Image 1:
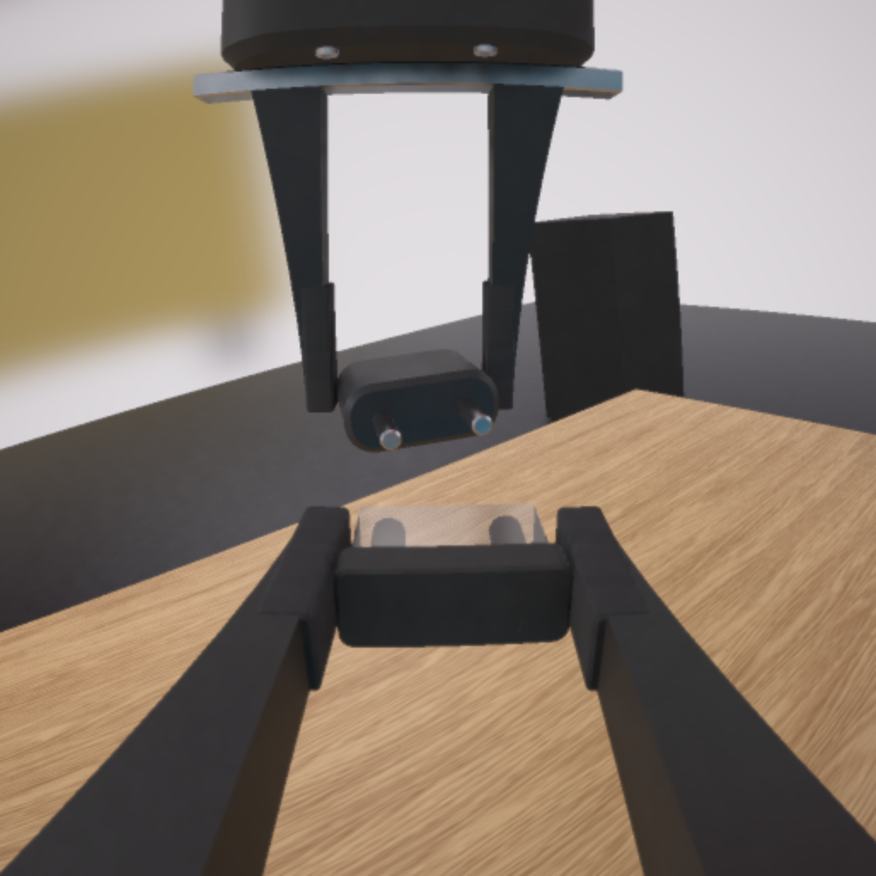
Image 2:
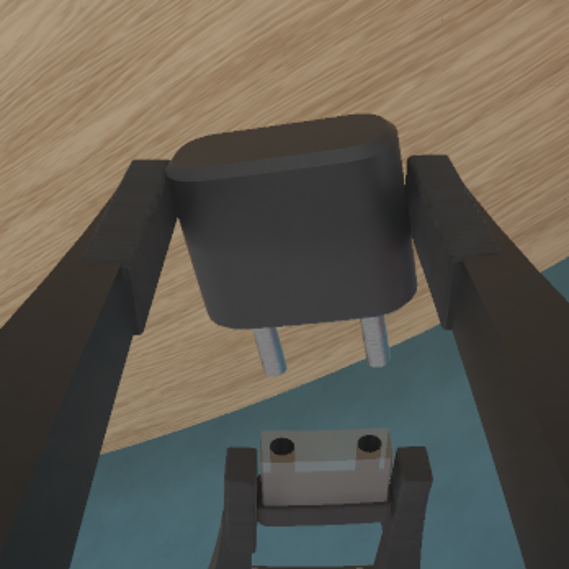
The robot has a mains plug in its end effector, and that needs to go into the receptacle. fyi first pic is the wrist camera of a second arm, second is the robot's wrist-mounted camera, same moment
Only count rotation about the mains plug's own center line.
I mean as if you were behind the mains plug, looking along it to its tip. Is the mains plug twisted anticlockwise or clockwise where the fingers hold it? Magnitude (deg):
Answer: clockwise, 6°
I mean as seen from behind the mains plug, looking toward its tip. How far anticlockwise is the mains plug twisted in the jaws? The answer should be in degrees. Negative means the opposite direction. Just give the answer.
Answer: -6
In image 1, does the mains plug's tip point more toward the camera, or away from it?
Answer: toward
